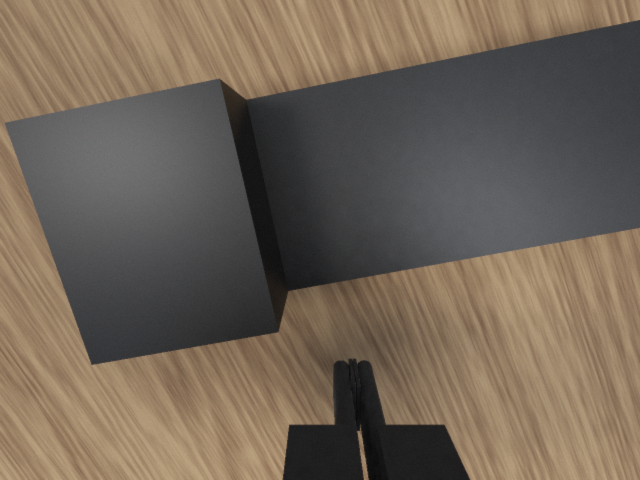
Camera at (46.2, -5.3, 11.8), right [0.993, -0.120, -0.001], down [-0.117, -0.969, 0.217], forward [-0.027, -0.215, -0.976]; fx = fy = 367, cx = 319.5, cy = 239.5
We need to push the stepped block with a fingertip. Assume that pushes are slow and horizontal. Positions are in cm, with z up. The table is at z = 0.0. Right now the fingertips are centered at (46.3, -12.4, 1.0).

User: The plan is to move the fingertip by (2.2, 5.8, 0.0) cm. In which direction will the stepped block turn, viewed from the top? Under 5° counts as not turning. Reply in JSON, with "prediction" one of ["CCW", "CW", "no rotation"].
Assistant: {"prediction": "CCW"}

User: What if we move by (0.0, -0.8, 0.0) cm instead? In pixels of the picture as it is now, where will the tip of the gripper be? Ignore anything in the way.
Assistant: (354, 401)

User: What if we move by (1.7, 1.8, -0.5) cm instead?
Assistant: (395, 316)
